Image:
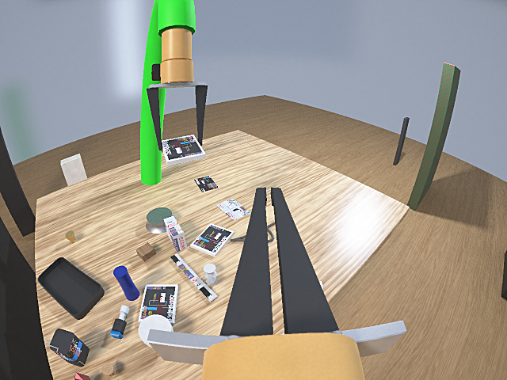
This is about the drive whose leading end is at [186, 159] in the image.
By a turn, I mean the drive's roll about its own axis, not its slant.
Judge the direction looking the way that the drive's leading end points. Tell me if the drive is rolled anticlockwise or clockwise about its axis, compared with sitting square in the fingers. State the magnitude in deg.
clockwise, 5°
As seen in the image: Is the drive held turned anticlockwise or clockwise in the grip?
anticlockwise
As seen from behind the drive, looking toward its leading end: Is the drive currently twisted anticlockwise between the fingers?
no
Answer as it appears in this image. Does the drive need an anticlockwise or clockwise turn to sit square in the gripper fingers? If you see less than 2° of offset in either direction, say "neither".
clockwise
